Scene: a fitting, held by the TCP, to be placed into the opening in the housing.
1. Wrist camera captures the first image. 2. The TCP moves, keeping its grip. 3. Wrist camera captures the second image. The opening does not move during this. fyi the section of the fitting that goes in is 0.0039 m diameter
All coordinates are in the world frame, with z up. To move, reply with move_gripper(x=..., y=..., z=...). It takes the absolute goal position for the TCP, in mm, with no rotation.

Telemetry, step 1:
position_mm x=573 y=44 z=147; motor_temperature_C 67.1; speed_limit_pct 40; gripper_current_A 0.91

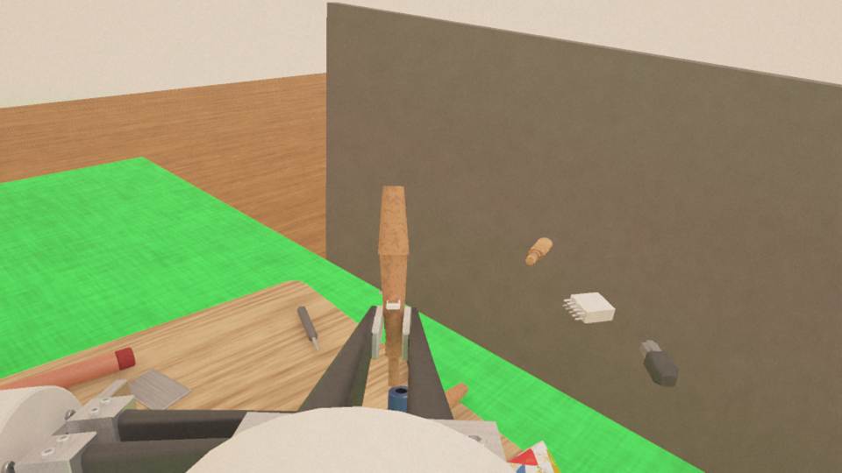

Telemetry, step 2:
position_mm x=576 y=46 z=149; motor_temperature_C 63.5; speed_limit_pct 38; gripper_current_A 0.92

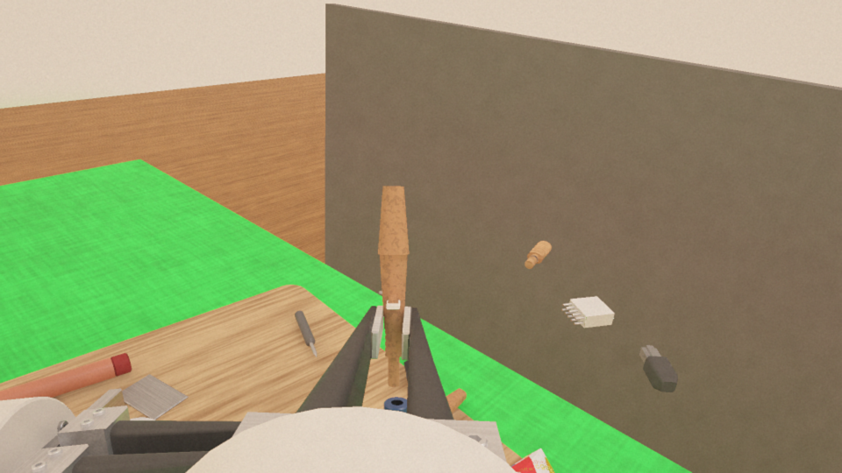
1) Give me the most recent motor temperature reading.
63.5 C
